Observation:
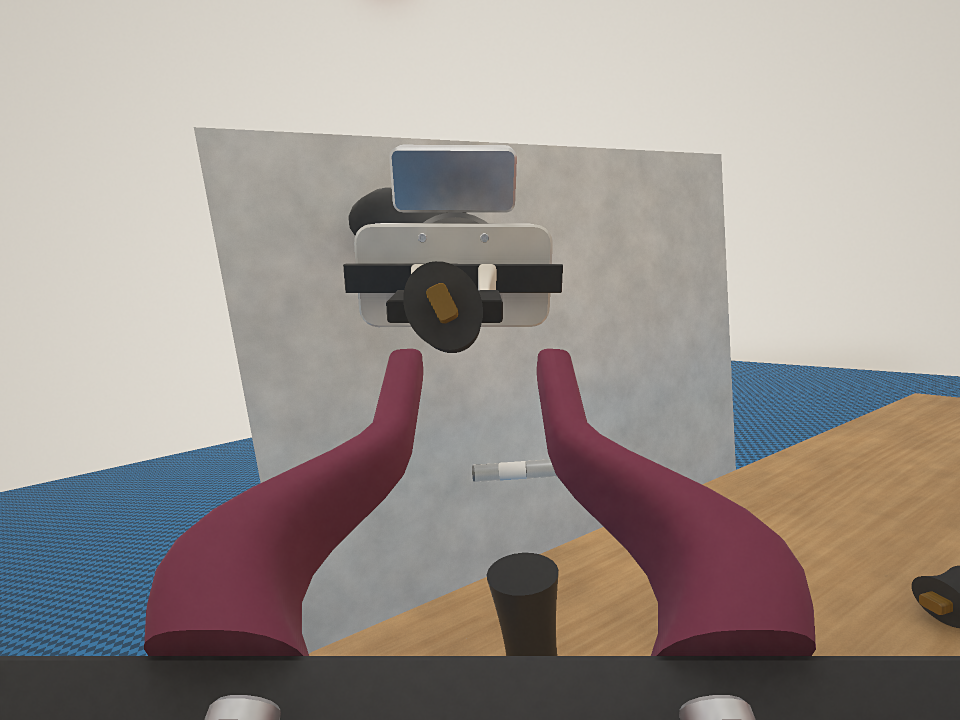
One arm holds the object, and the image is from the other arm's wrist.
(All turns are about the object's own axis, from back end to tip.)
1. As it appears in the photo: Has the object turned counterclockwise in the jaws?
Yes
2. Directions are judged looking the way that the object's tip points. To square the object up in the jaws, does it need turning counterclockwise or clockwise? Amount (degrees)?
Counterclockwise, 26°
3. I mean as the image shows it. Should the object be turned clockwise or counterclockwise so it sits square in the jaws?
Clockwise
